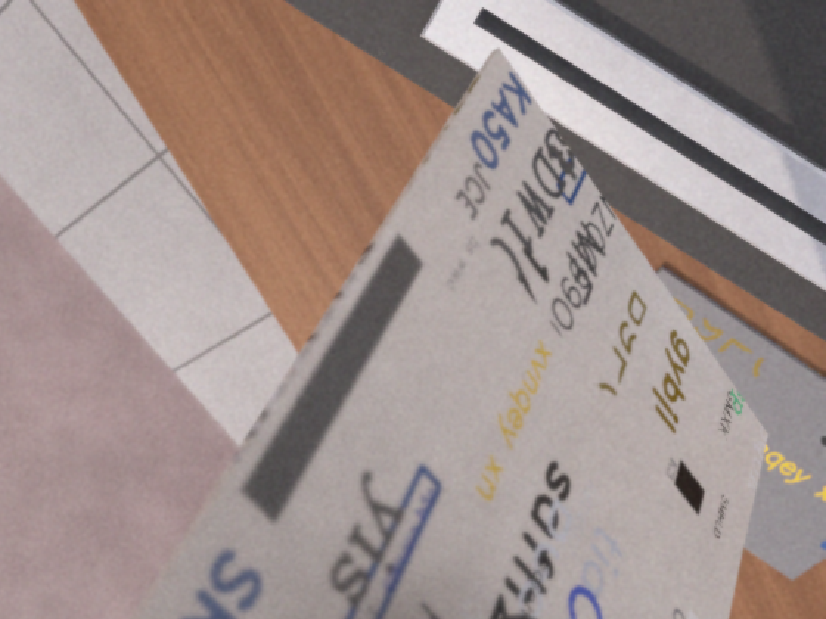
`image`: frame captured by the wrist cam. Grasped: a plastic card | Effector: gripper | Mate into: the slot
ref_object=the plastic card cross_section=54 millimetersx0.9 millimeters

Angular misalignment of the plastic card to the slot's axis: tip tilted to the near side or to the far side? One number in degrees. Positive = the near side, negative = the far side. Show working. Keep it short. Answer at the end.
Tip at (642, 258)
30 mm back along its center line: (562, 476)
If it were straight, that would be at (623, 411)
The difference has a component of 81.3 px to the far side
At about 10.06 px/mm, that's 81.3 / 10.06 = 8.1 mm
Its rear end leans asin(8.1 / 30) = 16° that way, so its tip points to the near side
Answer: +16
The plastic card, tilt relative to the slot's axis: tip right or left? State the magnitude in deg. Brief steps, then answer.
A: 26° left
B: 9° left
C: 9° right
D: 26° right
Tip at (642, 258)
30 mm back along its center line: (562, 476)
If it were straight, that would be at (623, 411)
The difference has a component of 58.8 px left
At about 12.42 px/mm, that's 58.8 / 12.42 = 4.7 mm
Its rear end leans asin(4.7 / 30) = 9° that way, so its tip points right
Answer: C
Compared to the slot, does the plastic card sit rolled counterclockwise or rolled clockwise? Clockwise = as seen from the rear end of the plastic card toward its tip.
clockwise
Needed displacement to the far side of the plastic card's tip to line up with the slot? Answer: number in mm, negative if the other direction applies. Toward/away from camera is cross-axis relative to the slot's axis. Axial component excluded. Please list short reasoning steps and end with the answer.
Tip at (642, 258), slot at (687, 147)
Gap along the axis ≈ 15.2 mm
Pushed straight in, it lands at (649, 205)
Its miss has a component of 59.0 px to the far side
Scale that way ≈ 8.45 px/mm
Offset = 59.0 / 8.45 = 7.0 mm
Answer: -7.0
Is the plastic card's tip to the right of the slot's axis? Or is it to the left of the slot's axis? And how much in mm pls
left, 3.6 mm
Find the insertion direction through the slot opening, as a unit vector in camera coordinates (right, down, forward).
[0.28, -0.48, 0.83]
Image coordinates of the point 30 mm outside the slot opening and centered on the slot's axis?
(682, 256)
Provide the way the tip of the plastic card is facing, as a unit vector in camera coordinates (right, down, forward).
[0.40, -0.68, 0.62]
